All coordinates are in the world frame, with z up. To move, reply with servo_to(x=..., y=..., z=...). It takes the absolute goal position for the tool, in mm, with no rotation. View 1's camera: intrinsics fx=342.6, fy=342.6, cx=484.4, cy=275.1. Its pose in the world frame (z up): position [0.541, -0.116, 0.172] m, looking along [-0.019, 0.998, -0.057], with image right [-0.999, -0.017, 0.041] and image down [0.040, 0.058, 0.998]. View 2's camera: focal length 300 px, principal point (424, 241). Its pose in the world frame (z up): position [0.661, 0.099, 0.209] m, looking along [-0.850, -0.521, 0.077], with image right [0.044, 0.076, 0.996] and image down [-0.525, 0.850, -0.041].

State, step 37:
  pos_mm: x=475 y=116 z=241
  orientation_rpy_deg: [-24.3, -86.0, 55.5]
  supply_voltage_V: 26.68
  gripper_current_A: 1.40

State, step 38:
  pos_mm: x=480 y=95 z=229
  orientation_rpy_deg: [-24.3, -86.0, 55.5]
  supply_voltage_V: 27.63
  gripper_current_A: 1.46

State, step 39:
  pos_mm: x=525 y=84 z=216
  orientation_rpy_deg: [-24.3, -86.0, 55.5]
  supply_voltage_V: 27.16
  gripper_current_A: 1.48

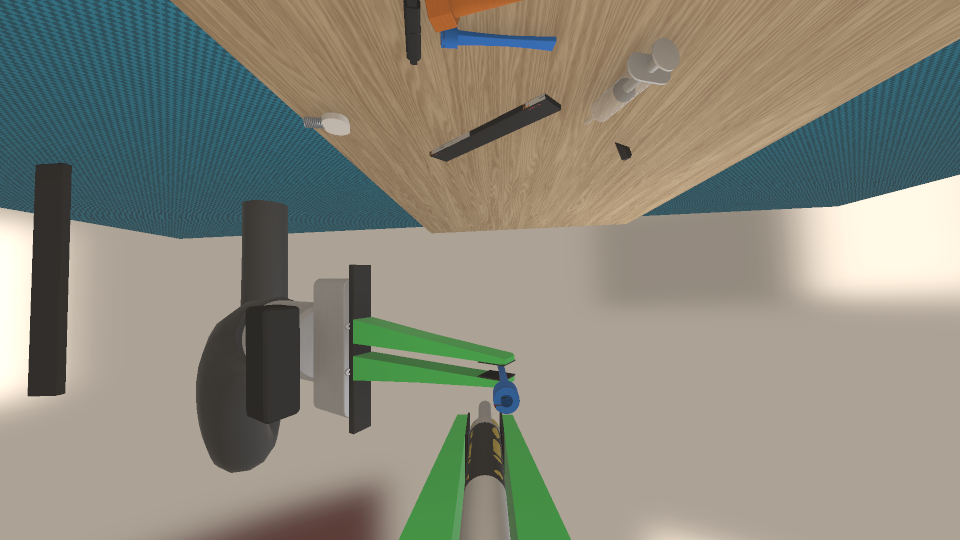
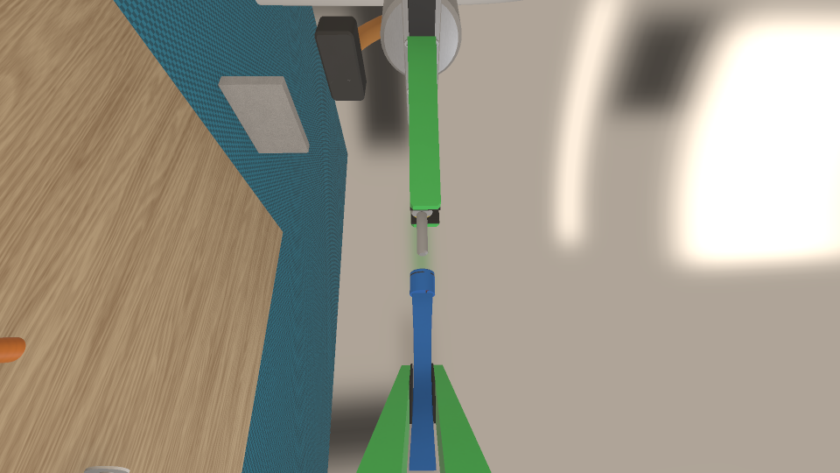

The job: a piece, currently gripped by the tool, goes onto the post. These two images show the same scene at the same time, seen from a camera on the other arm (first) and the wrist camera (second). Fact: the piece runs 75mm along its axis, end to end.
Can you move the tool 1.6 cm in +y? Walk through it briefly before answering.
Now at x=525 y=84 z=216
Move by x=0 y=16 z=0
x: 525 + 0 = 525
y: 84 + 16 = 100
z: 216 + 0 = 216
Answer: servo_to(x=525, y=100, z=216)

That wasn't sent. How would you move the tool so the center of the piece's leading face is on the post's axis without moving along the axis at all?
servo_to(x=535, y=84, z=216)
